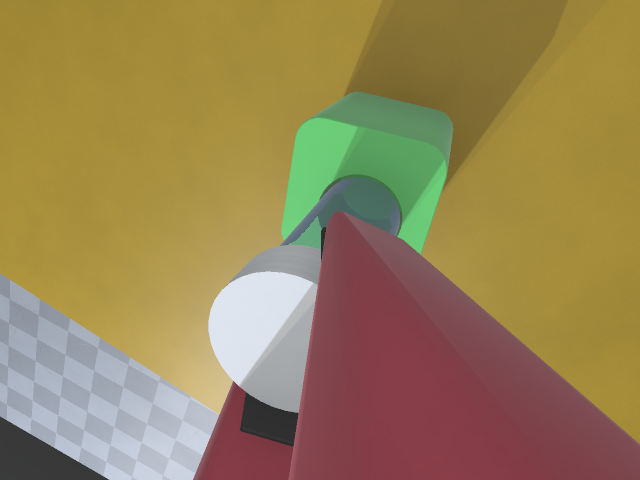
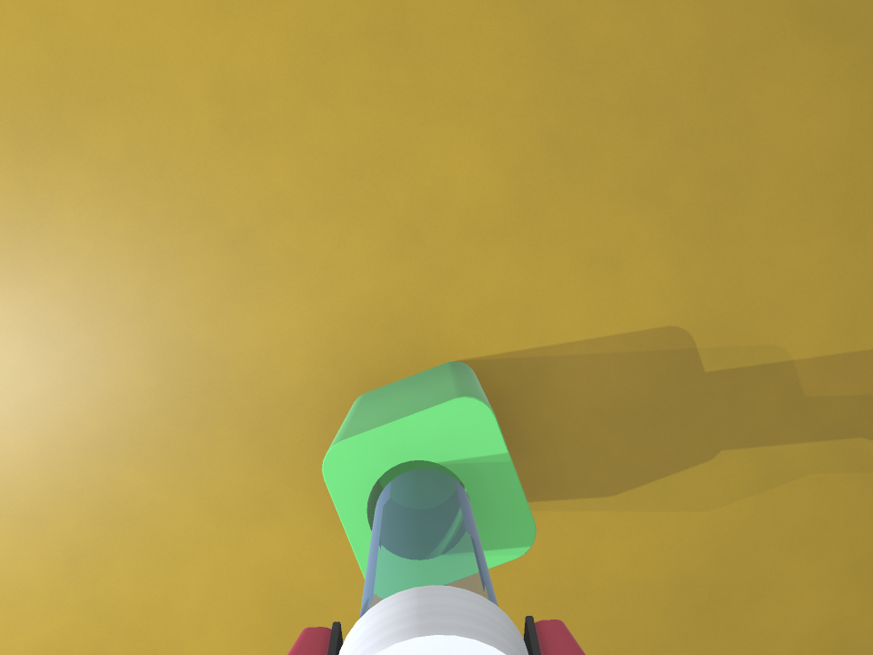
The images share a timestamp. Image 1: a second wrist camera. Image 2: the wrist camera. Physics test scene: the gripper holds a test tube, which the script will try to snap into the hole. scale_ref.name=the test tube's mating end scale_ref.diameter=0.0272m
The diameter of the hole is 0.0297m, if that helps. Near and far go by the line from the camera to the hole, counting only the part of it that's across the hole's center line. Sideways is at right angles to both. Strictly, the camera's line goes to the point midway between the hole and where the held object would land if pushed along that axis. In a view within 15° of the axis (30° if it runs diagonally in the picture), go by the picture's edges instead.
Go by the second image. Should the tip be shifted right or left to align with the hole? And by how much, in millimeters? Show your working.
Tip at [423, 514], hole at [418, 510]
Gap along the axis ≈ 2.0 mm
Pushed straight in, it lands at [423, 511]
Its miss has a component of 4.4 px right
Scale that way ≈ 3.51 px/mm
Offset = 4.4 / 3.51 = 1.3 mm
Final answer: left, 1.3 mm
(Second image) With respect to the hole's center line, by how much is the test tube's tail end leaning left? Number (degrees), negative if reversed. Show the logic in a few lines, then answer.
Tip at [423, 514]
50 mm back along its center line: [430, 634]
If it were straight, that would be at [422, 636]
The difference has a component of 8.3 px right
At about 5.35 px/mm, that's 8.3 / 5.35 = 1.6 mm
Its tail end leans asin(1.6 / 50) = 2° that way, so its tip points left
Final answer: -2
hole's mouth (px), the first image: [358, 216]
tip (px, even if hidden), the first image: [359, 215]
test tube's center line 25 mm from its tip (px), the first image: [342, 245]
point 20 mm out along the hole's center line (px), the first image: [344, 240]
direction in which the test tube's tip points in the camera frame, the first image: [0.28, -0.38, 0.88]
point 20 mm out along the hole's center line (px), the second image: [418, 547]
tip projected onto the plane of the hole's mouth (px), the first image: [361, 213]
